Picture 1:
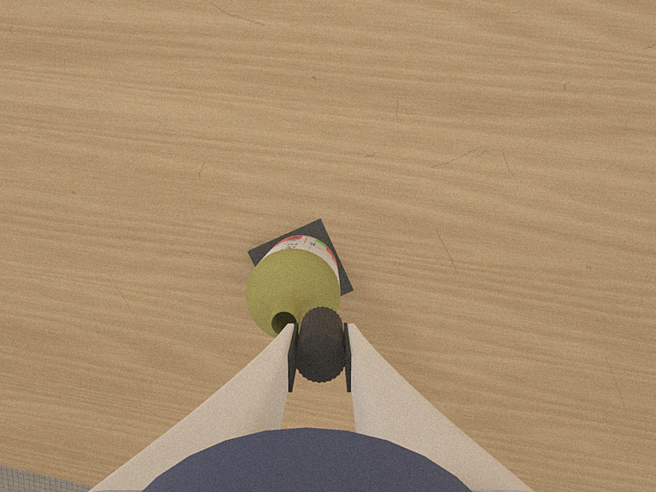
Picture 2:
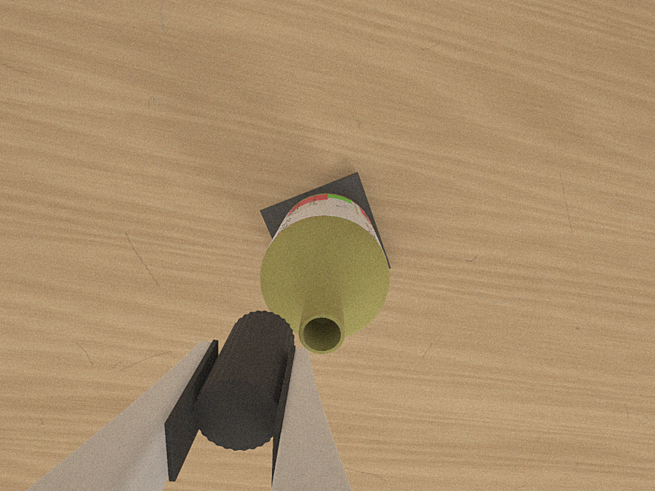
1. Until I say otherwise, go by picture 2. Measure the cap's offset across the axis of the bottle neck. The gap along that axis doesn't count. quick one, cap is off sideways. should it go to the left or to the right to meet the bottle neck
to the right
